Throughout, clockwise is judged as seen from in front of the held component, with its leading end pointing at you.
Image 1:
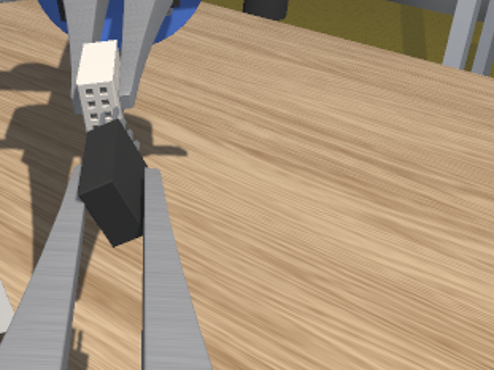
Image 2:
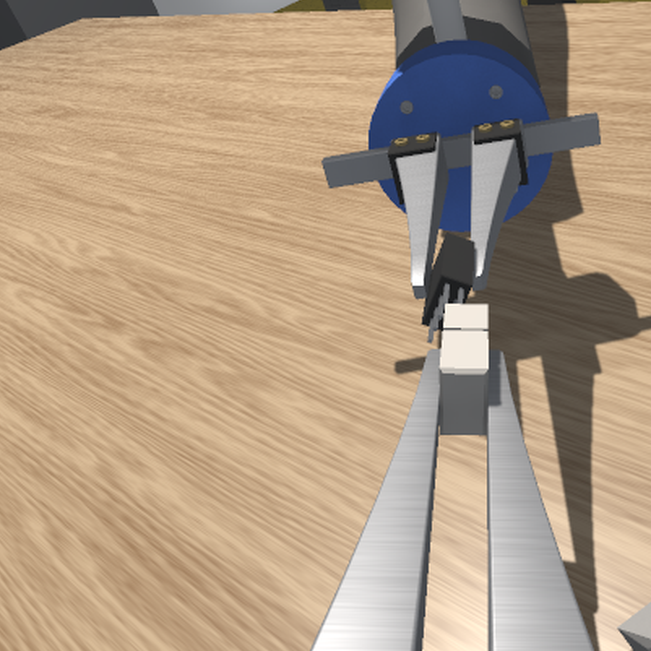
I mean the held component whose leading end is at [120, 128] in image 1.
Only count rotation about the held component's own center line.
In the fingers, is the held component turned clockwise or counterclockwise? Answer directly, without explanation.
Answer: clockwise

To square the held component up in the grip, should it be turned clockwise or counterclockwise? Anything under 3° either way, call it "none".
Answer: counterclockwise
